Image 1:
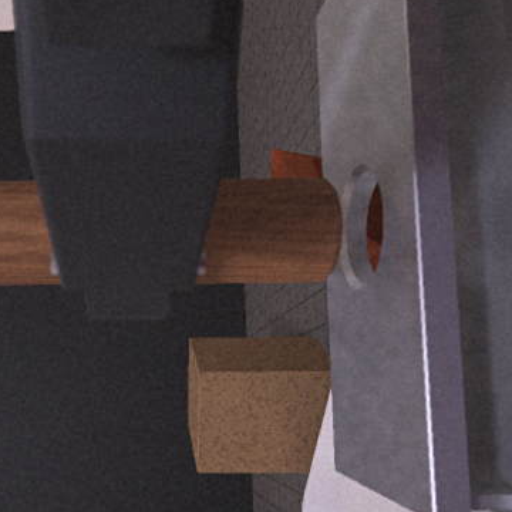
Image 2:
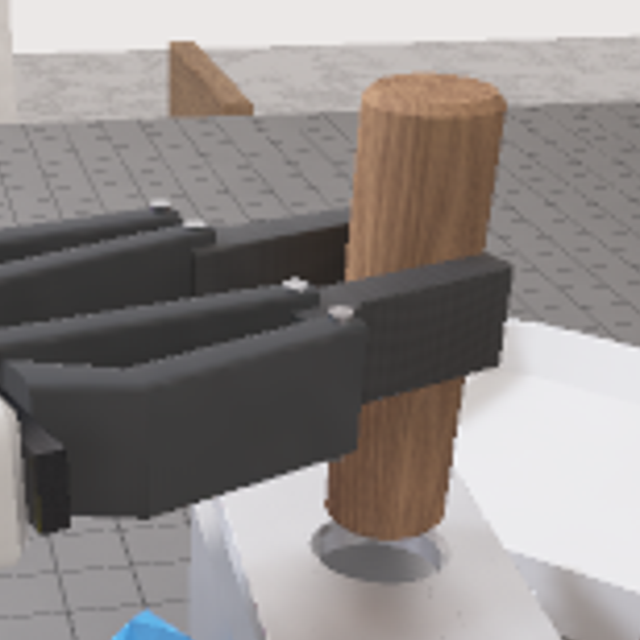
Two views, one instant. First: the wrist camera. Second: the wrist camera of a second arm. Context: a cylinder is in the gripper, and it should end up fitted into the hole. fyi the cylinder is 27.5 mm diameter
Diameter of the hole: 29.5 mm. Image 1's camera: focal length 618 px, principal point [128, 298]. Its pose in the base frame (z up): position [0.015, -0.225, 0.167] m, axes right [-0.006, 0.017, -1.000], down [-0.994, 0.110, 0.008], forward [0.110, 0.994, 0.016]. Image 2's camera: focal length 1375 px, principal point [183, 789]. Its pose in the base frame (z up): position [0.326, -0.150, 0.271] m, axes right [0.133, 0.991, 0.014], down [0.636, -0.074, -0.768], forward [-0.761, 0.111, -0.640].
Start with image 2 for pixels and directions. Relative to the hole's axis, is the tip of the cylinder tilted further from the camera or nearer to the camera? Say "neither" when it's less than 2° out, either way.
neither
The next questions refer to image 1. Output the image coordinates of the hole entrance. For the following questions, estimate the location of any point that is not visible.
[358, 228]
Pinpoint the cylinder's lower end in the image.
[327, 230]
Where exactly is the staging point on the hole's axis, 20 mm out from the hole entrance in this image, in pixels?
[282, 228]
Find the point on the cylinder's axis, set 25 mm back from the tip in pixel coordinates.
[233, 231]
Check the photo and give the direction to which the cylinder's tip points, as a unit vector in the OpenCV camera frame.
[1.00, -0.01, -0.02]
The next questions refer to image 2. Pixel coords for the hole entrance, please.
[380, 547]
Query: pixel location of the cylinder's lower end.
[383, 515]
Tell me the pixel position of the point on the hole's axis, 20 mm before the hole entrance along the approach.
[389, 469]
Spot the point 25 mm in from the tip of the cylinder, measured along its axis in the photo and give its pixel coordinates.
[395, 413]
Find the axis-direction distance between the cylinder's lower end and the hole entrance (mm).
8.1 mm
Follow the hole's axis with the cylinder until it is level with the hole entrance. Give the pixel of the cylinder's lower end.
[379, 546]
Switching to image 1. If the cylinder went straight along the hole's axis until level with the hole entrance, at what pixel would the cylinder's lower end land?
[358, 230]
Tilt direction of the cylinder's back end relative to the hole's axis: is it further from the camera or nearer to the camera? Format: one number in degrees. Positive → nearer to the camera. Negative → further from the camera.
0
